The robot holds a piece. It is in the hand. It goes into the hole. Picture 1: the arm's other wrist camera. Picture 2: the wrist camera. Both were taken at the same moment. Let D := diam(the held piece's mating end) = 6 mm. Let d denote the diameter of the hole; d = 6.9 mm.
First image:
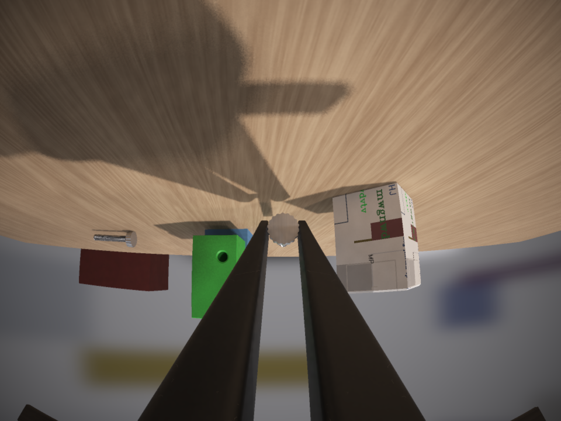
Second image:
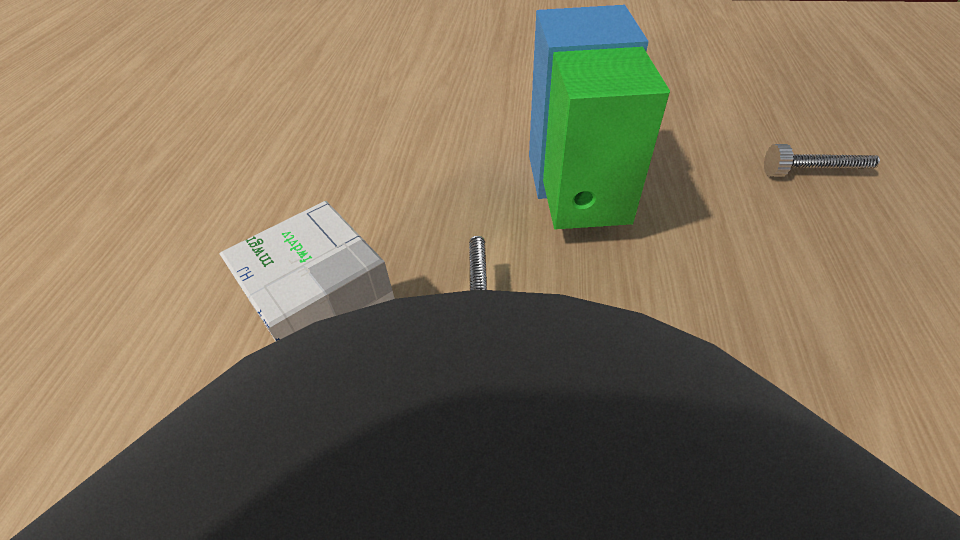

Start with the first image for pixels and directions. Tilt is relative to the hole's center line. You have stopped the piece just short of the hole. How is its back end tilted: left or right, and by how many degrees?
Right, 2°

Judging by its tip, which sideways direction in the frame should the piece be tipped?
Right

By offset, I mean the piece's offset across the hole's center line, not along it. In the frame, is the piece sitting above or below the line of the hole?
Above

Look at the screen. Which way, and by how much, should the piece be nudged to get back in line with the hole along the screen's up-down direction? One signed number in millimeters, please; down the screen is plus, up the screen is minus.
+8.0 mm

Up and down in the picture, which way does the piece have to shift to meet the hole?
Down

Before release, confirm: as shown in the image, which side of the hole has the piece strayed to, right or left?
Right
